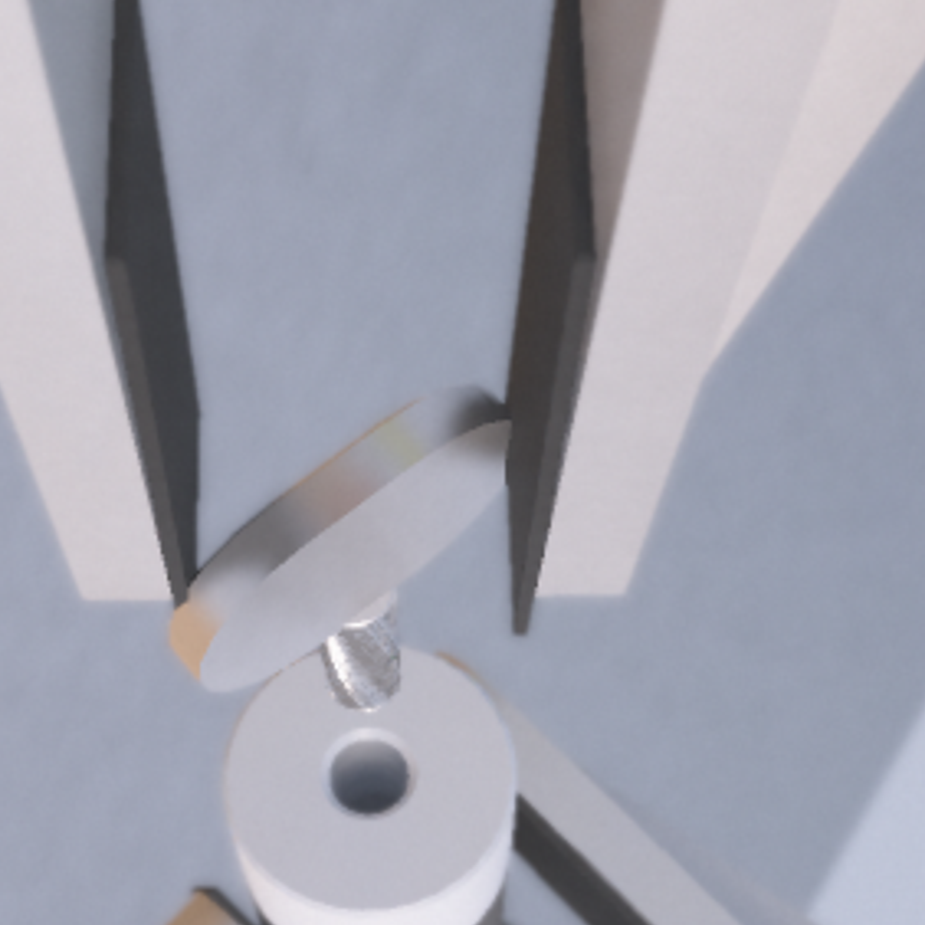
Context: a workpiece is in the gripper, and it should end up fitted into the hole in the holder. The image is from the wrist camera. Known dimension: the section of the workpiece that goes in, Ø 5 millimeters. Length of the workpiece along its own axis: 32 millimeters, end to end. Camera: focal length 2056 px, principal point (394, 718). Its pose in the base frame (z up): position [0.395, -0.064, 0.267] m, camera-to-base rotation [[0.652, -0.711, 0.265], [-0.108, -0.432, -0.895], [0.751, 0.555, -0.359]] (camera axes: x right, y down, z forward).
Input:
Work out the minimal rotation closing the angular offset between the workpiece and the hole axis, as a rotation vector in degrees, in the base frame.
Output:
[-4, 0, -4]
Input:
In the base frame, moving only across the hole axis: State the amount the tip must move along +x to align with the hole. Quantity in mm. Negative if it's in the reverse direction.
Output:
-2
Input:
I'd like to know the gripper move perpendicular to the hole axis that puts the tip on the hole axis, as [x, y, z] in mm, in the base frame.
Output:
[-2.3, -0.2, 2.1]
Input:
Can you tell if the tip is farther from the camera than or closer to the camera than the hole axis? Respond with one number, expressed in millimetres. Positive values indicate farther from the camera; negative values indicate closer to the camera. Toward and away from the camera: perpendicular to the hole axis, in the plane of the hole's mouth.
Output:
+3
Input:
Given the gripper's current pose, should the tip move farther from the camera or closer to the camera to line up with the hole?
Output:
Closer
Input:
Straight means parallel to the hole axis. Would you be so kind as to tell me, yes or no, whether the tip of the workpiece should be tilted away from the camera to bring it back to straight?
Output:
No
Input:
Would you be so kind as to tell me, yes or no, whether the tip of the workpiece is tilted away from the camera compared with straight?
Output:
Yes
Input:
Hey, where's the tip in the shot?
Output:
(363, 677)
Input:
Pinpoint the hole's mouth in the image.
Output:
(368, 773)
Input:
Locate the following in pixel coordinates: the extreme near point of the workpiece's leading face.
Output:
(366, 713)
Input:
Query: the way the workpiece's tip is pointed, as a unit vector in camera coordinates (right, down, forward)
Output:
[0.02, 0.28, 0.96]
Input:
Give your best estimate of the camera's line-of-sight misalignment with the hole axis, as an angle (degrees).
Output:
20°
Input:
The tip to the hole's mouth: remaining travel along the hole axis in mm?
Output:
10 mm
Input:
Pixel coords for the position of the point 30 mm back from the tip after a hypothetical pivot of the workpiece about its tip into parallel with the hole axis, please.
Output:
(341, 452)
